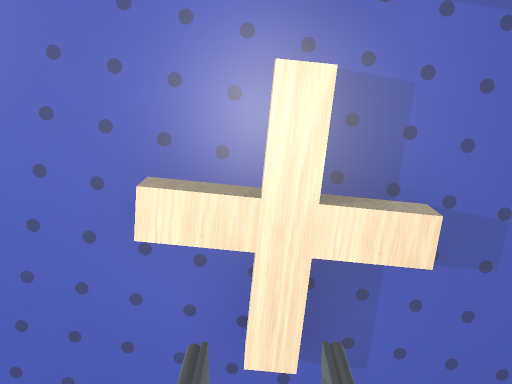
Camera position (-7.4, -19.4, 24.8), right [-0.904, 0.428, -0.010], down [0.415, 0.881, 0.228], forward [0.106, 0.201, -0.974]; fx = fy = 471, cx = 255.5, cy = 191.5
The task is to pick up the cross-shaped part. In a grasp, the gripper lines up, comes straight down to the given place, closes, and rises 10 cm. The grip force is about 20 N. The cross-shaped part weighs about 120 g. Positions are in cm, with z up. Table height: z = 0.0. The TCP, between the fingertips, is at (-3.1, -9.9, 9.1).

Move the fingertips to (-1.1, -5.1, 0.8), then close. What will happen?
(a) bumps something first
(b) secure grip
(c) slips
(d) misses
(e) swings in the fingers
b

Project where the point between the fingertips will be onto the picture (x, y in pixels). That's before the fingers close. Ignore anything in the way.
(267, 361)
